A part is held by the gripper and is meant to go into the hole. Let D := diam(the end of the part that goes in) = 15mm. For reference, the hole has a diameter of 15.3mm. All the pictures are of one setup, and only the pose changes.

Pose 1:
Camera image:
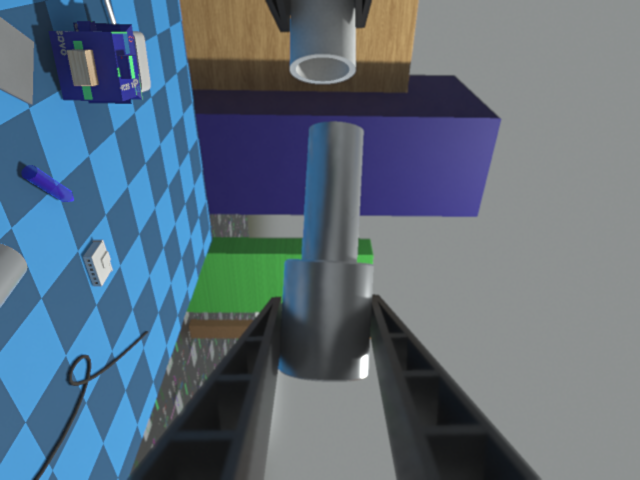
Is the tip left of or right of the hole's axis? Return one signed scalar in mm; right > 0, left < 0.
+3.8
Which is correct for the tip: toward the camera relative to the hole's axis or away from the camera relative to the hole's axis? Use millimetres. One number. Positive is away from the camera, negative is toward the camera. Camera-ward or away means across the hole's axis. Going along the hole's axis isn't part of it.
-2.4
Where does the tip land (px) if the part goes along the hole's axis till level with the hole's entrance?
[336, 66]

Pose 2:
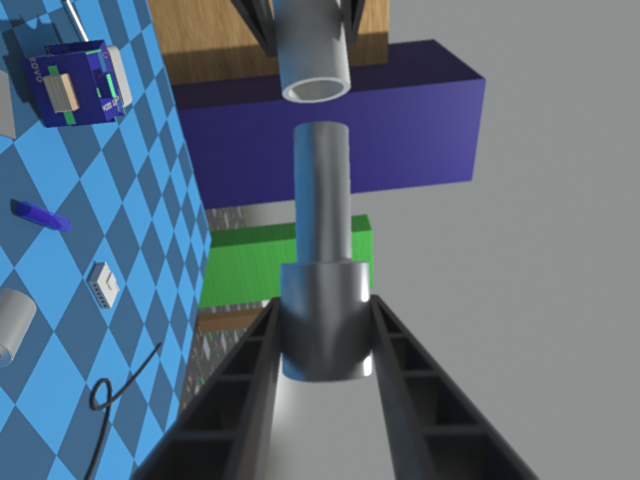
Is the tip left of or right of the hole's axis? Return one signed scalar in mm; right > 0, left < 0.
0.0
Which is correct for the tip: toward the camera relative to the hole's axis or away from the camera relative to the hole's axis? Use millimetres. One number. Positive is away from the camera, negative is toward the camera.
0.0
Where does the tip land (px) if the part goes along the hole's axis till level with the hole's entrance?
[316, 90]

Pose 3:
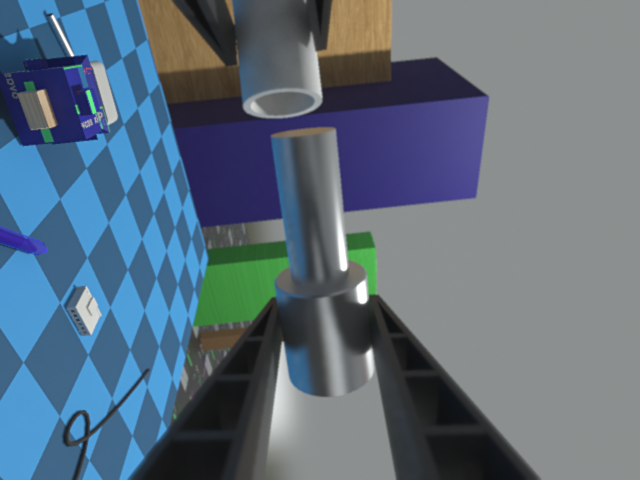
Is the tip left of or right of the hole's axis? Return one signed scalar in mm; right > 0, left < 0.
+4.0
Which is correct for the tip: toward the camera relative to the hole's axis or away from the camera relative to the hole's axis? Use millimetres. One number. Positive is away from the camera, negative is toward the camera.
-2.8
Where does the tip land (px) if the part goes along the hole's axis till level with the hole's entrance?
[299, 98]

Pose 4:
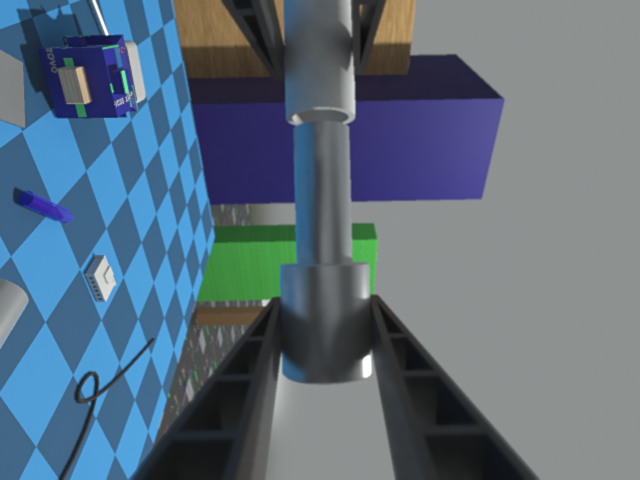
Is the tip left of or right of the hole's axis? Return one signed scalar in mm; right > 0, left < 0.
+0.1
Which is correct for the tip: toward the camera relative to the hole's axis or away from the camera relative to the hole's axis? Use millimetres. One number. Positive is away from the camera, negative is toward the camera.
-0.1
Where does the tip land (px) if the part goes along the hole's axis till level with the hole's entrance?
[320, 118]

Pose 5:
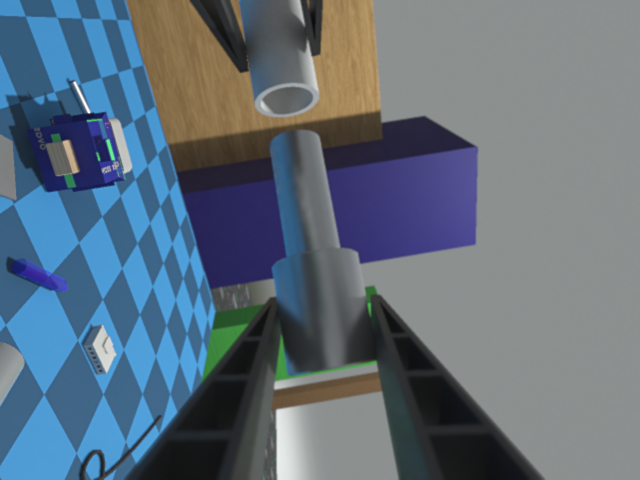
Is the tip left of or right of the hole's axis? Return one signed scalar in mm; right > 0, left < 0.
+0.1
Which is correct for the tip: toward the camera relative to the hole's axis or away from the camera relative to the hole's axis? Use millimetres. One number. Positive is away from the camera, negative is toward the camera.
+6.0
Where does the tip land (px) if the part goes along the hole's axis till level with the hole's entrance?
[289, 111]

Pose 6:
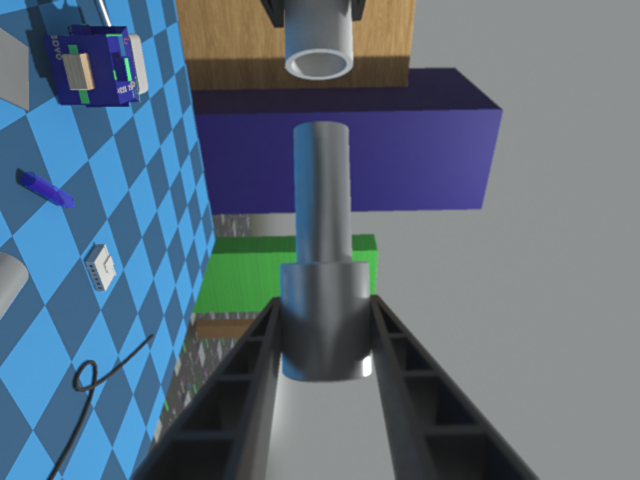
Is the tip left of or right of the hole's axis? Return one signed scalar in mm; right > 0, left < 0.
0.0
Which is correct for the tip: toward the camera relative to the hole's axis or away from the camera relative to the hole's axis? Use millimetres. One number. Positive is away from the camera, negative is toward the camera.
0.0
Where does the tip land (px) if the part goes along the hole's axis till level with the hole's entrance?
[319, 65]

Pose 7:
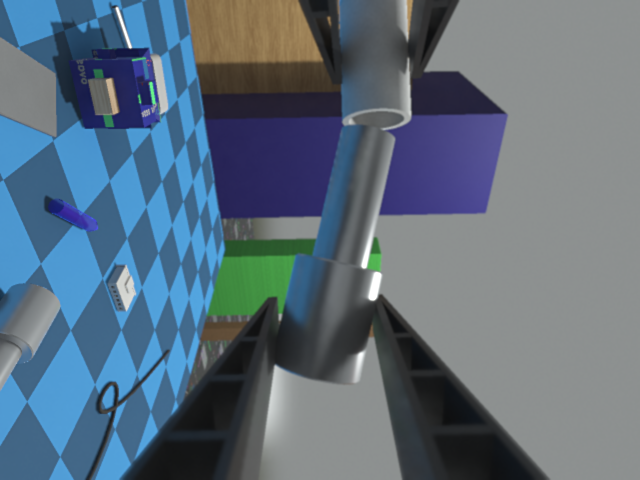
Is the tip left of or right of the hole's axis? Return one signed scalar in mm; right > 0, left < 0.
-2.4
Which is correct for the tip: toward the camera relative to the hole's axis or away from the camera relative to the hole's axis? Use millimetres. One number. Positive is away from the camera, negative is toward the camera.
-0.3
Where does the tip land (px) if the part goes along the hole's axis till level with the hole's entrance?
[367, 120]

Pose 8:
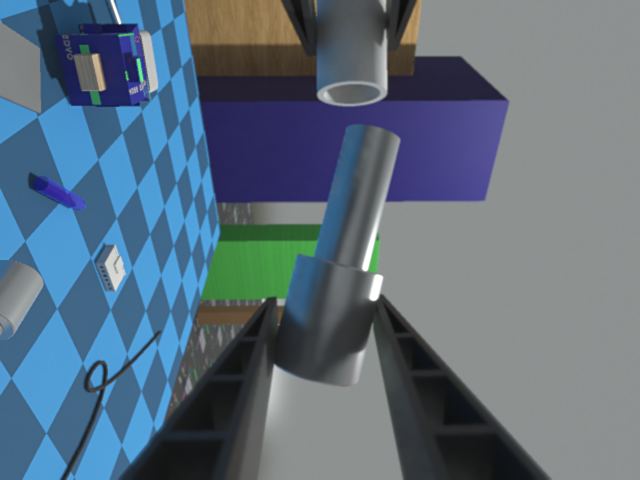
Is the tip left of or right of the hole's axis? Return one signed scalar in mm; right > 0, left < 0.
+5.5
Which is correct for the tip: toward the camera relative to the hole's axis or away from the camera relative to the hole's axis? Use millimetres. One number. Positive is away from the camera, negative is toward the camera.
+2.0
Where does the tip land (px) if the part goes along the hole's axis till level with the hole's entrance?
[372, 96]
